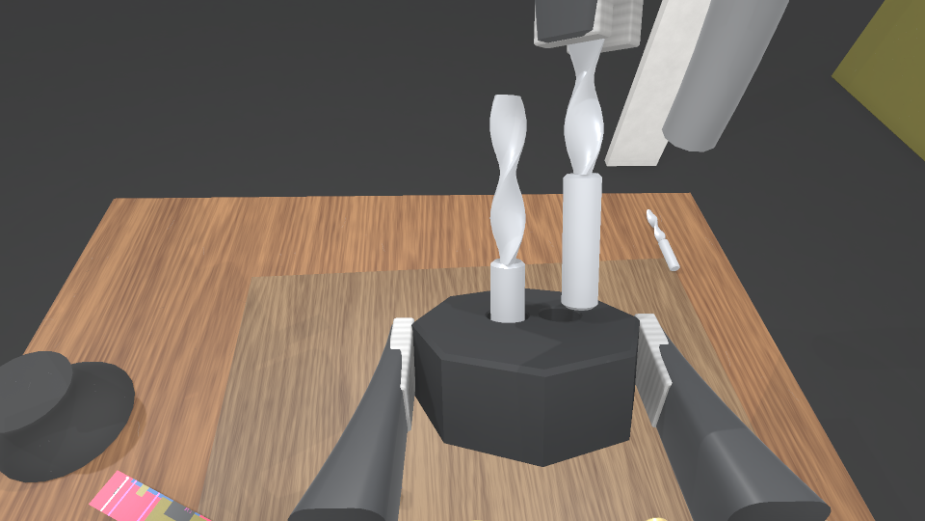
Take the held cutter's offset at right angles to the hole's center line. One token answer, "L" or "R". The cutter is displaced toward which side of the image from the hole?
R
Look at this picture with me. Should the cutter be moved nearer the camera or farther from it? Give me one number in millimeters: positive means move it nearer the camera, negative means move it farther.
-4.4 mm
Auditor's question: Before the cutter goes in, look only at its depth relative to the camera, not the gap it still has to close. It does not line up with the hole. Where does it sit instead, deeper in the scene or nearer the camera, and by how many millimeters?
Nearer the camera, 4.4 mm
